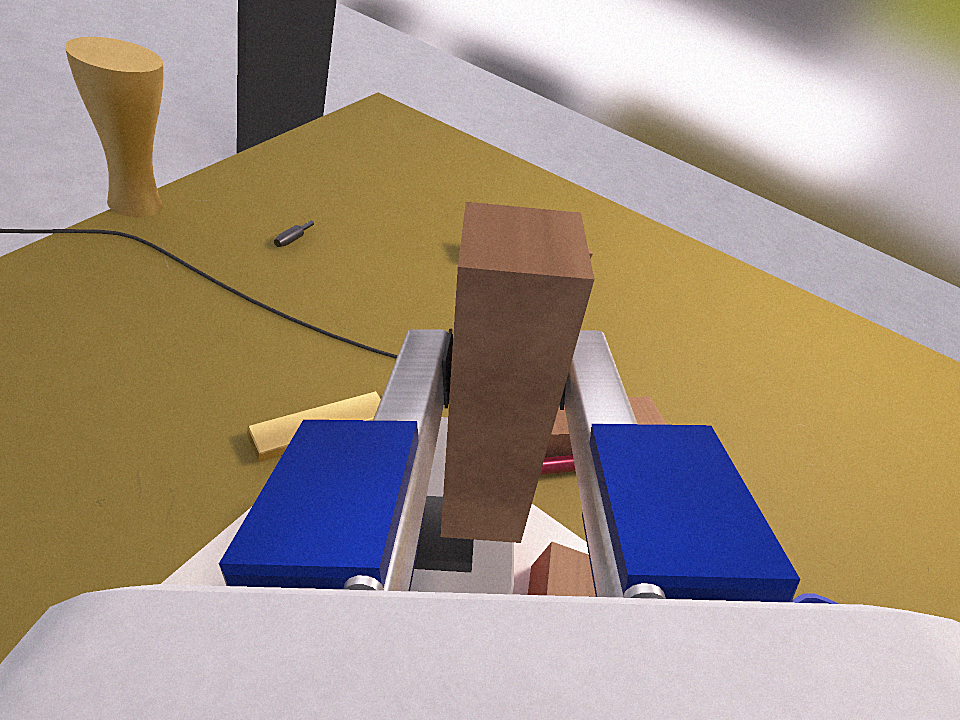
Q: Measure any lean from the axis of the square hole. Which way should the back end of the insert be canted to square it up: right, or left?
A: It should be canted left.
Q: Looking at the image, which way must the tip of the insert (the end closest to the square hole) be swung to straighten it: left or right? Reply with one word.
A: right
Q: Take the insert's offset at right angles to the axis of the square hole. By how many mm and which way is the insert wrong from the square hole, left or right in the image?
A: 18.2 mm right
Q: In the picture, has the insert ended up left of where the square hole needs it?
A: No
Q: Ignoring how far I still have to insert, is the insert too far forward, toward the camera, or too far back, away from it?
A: It's too far forward.
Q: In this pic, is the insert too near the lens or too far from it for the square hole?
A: Too near
